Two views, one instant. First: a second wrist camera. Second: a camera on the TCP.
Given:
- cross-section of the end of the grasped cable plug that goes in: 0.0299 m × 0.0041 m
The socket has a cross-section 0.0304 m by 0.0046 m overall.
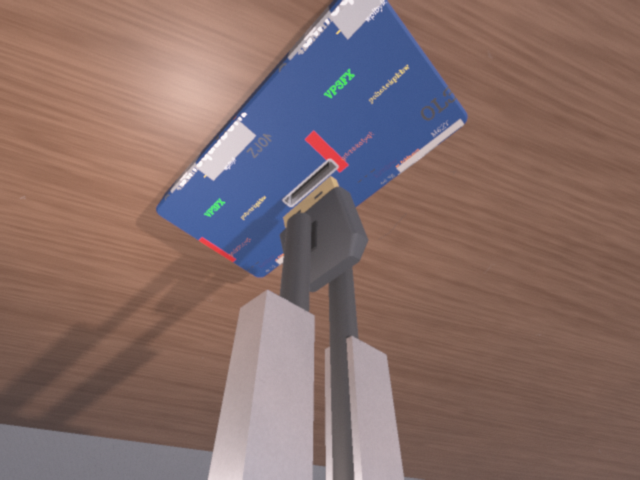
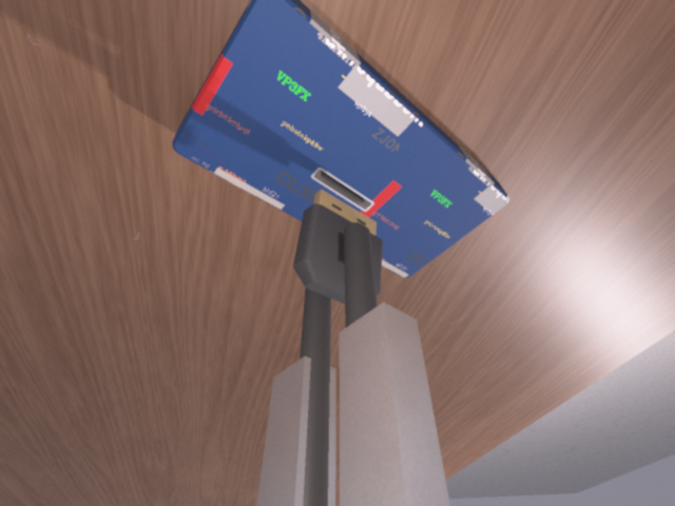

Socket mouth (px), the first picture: (309, 184)
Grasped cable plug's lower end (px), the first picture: (308, 199)
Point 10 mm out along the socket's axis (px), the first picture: (309, 195)
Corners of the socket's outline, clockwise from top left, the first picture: (284, 200), (329, 160), (336, 166), (291, 205)
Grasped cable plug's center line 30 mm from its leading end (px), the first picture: (324, 253)
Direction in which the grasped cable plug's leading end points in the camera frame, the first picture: [-0.23, -0.78, 0.59]
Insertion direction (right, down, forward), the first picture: [0.00, -0.64, 0.77]
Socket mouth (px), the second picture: (343, 190)
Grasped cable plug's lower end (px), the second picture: (347, 208)
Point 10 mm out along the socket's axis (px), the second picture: (346, 204)
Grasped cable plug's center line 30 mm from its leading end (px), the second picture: (339, 271)
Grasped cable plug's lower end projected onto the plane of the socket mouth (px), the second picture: (344, 190)
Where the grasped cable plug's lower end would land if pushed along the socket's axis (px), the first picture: (309, 183)
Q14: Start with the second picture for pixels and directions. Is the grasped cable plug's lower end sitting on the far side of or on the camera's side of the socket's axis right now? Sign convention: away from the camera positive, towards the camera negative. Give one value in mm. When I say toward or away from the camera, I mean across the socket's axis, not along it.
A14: -0.1
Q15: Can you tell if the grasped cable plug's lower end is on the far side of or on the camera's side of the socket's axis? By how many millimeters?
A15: Camera's side, 0.1 mm
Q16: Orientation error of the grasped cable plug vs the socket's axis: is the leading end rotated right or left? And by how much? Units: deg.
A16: Right, 13 deg
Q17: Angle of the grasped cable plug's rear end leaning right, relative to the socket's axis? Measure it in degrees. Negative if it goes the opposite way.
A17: -13
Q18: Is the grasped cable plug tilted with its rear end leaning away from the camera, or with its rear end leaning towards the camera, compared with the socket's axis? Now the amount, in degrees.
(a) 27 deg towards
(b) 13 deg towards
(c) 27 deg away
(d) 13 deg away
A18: d
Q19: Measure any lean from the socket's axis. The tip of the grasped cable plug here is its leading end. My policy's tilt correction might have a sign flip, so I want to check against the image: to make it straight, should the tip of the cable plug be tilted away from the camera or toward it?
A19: The tip should be tilted away from the camera.
